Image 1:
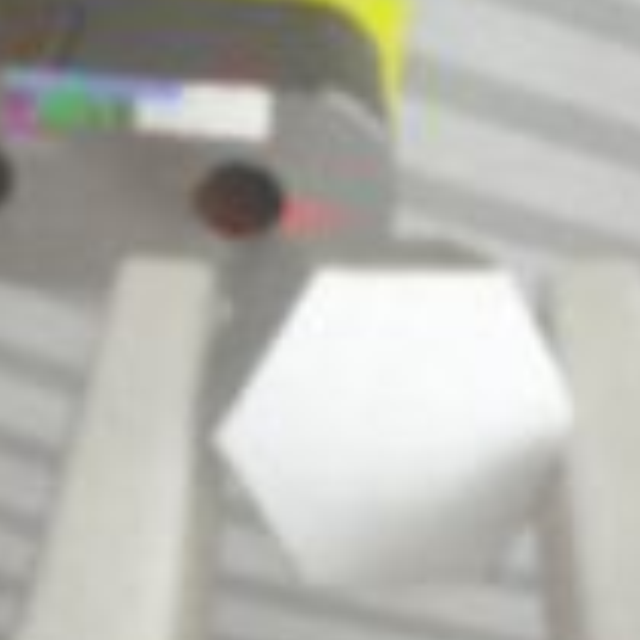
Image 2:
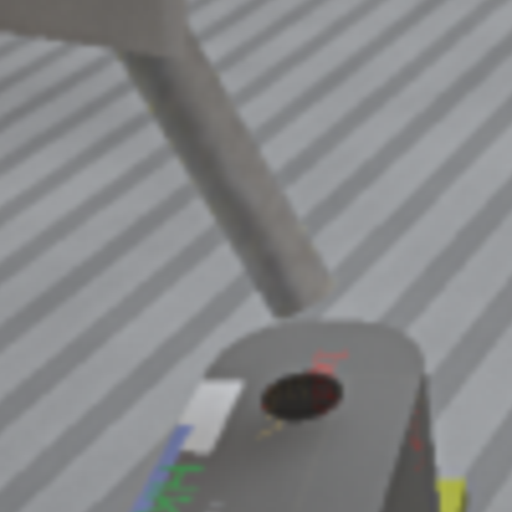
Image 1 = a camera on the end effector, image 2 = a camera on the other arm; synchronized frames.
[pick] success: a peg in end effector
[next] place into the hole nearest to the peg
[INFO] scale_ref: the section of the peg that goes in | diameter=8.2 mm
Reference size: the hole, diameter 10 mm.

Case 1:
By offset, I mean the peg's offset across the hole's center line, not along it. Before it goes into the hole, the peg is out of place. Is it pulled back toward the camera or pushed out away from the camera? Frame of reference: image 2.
Pushed out

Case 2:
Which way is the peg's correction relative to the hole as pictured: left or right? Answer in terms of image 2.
Left

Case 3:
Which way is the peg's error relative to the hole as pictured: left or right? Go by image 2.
Right

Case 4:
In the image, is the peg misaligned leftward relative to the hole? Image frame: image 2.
No

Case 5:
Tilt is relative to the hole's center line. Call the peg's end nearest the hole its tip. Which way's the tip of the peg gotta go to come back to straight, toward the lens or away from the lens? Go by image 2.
Away

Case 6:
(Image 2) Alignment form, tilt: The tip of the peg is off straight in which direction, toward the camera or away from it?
The tip is off straight by 18° toward the camera.

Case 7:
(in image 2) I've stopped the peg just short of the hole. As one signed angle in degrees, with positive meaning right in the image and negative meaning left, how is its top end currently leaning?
-20°

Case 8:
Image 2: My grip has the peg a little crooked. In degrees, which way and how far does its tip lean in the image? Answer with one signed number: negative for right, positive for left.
-20°
